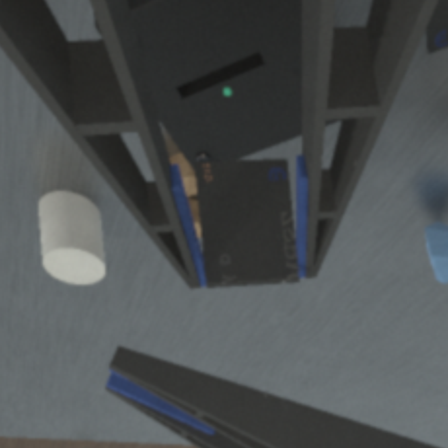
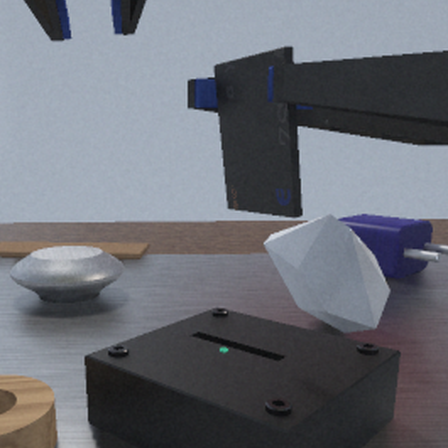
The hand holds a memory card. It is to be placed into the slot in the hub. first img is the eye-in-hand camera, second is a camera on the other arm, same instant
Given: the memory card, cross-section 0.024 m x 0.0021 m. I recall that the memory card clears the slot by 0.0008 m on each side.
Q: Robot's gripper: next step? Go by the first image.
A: Swing the memory card's tail end 7° toward the camera, pivoting on its leading end. Roll it 19° counterclockwise, as seen from its tail end. Move the memory card 3 mm left and 4 mm away from the camera. Then push it straight in.
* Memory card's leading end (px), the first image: [241, 162]
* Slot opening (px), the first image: [219, 76]
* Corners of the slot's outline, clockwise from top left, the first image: [175, 87], [259, 51], [265, 64], [182, 99]
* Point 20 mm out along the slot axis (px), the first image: [228, 139]
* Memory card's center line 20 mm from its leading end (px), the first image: [248, 238]
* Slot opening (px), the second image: [235, 345]
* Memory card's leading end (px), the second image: [262, 212]
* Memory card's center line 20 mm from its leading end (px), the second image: [254, 117]
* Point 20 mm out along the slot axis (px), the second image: [237, 262]
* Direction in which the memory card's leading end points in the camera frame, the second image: [0.13, 0.94, 0.31]
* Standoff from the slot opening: 31 mm
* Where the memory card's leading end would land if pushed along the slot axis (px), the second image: [257, 345]
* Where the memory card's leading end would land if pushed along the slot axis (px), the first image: [227, 58]
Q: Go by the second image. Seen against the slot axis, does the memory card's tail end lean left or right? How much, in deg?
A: 6° left
